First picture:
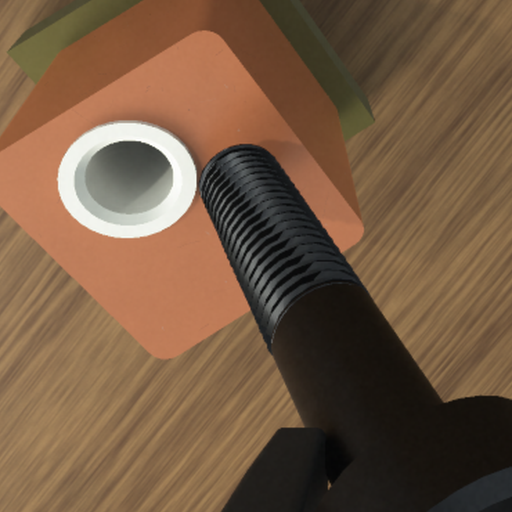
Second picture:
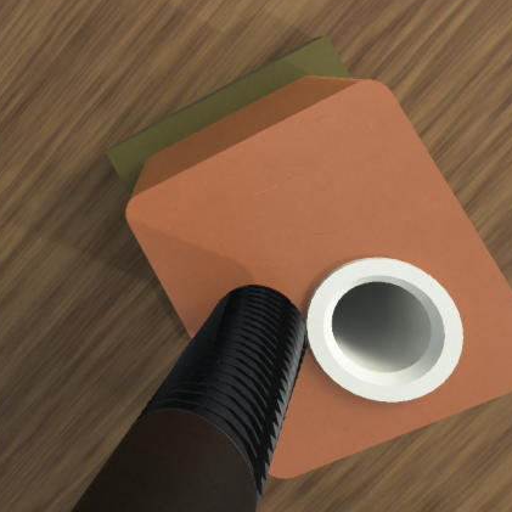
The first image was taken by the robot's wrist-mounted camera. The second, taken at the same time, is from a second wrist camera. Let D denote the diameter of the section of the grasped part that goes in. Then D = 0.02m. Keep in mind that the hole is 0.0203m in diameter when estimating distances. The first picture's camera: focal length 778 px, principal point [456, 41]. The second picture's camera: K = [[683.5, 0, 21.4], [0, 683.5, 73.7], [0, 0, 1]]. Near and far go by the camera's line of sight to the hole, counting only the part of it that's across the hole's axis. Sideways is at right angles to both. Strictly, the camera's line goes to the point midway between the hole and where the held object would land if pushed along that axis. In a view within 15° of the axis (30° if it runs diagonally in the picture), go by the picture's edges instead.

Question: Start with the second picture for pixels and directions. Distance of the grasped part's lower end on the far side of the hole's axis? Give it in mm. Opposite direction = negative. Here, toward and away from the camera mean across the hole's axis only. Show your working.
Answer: The second picture: leading end at [260, 327], hole at [383, 330]
The first picture: leading end at [239, 179], hole at [128, 181]
Let g be the gap along the axis, d the offset away from the second picture's camera, and s the offset to the right in the second picture
s ≈ -23.1 mm
In the second picture it looks -12.3 mm out along the axis: 0.4 g + 0.9 d + 0.15 s = -12.3
In the first picture it looks -6.0 mm out along the axis: 0.5 g - 0.57 d + 0.66 s = -6.0
Solving: g = 4.8 mm, d = -12.0 mm
Answer: -12.0
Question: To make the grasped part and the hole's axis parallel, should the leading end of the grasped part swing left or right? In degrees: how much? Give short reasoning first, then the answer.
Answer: Leading end at [260, 327]
50 mm back along its center line: [206, 437]
If it were straight, that would be at [296, 450]
The difference has a component of 76.6 px left
At about 6.49 px/mm, that's 76.6 / 6.49 = 11.8 mm
Its back end leans asin(11.8 / 50) = 14° that way, so its leading end points right
Answer: Left, 14 degrees
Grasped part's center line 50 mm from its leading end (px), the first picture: [304, 293]
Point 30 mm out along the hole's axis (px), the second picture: [430, 394]
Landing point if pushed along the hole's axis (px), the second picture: [258, 319]
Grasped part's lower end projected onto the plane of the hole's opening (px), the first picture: [240, 170]
